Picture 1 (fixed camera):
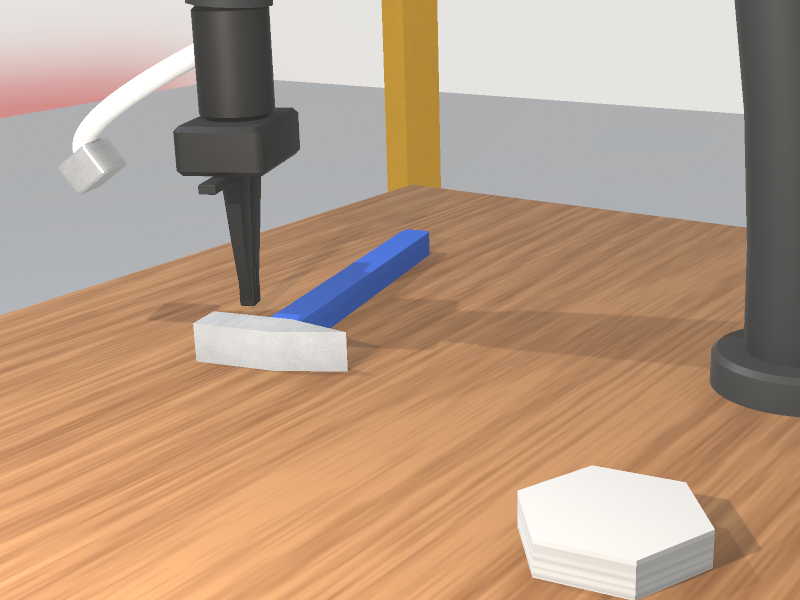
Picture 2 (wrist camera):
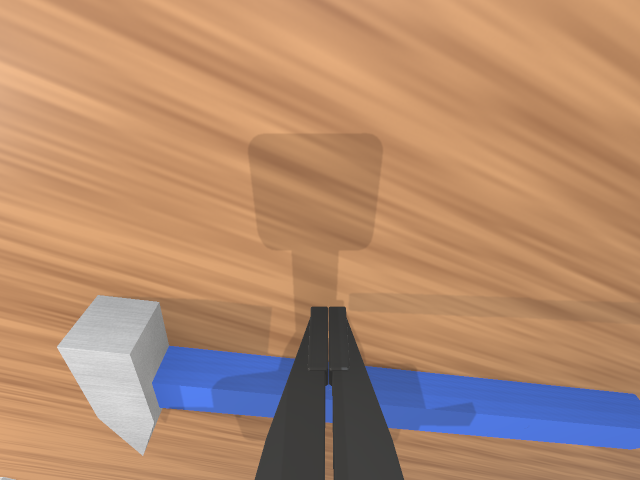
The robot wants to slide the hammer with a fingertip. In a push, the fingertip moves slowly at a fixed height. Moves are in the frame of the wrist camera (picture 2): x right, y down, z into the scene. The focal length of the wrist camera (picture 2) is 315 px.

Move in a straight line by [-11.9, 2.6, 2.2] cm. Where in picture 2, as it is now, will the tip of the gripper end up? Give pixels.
[63, 361]

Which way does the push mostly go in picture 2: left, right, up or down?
left

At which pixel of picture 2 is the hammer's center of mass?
[177, 380]

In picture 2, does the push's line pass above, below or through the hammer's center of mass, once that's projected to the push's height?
Above it

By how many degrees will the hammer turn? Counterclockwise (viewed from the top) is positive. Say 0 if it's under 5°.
47
